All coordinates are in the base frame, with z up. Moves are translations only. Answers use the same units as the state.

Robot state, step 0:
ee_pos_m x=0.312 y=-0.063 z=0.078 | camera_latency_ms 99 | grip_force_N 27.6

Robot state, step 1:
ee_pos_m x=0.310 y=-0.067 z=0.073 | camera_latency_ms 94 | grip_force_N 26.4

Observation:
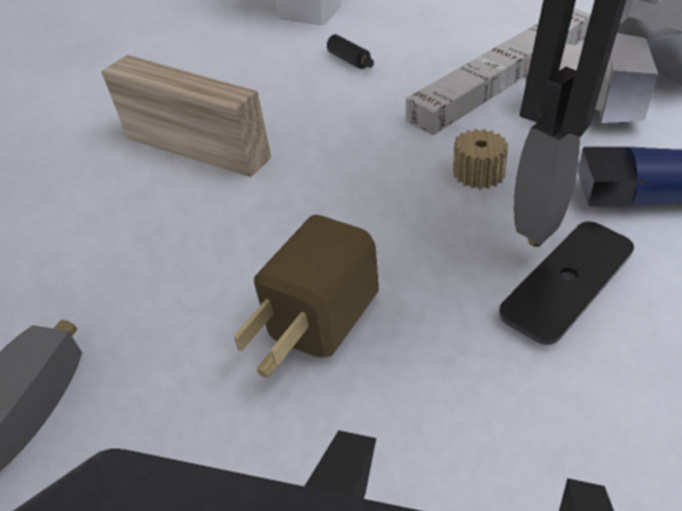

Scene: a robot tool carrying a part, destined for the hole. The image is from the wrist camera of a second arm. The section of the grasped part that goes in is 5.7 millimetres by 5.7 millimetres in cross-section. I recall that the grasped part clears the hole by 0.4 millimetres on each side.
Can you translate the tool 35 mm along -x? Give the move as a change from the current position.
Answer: x=-0.035 y=0.000 z=0.000
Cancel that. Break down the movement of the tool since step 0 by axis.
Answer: x=-0.002 y=-0.004 z=-0.005
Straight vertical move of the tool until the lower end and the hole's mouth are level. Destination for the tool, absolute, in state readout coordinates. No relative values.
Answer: x=0.310 y=-0.067 z=0.069
